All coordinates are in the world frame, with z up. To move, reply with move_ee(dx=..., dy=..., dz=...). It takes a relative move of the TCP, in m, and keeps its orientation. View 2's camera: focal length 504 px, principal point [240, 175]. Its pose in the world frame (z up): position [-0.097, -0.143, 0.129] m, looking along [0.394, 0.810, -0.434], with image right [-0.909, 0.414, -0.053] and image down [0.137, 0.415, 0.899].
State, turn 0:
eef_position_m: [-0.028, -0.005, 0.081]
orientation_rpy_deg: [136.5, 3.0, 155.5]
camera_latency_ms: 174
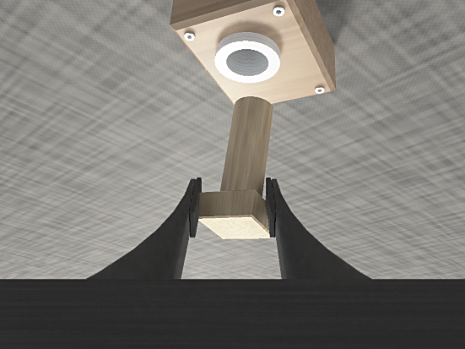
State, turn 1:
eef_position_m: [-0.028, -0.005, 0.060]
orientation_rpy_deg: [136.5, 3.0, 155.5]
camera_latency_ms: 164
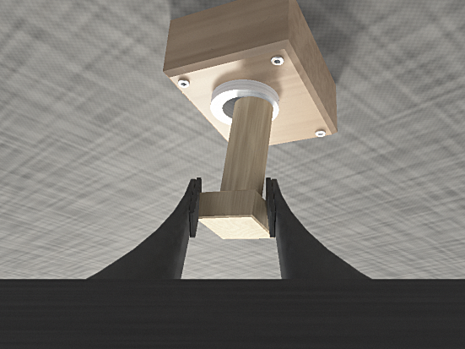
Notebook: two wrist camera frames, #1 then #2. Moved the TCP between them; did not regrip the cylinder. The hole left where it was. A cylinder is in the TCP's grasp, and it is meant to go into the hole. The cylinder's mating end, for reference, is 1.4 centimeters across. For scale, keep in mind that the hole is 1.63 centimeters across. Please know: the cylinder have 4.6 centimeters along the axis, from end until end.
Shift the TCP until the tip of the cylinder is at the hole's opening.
move_ee(dx=0.004, dy=0.001, dz=-0.001)
